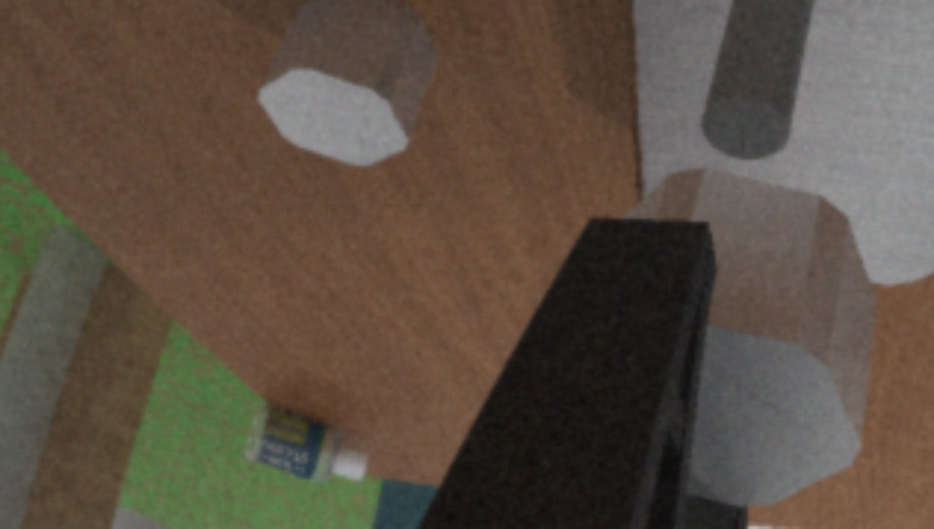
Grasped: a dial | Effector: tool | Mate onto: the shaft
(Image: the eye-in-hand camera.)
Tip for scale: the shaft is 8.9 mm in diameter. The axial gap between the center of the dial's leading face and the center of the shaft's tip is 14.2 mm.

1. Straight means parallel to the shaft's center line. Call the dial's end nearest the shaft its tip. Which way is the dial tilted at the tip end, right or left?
Right
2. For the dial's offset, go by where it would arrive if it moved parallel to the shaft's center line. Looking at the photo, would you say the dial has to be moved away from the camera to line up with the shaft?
No
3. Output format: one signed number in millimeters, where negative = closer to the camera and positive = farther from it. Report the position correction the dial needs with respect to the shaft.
-3.4
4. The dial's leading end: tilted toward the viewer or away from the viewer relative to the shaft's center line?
away
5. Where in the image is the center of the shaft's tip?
(743, 135)
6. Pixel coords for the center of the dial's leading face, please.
(738, 273)
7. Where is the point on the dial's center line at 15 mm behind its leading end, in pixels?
(710, 398)
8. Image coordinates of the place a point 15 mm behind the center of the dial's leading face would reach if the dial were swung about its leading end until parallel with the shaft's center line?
(713, 412)
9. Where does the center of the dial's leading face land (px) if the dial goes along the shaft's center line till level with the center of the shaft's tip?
(759, 161)
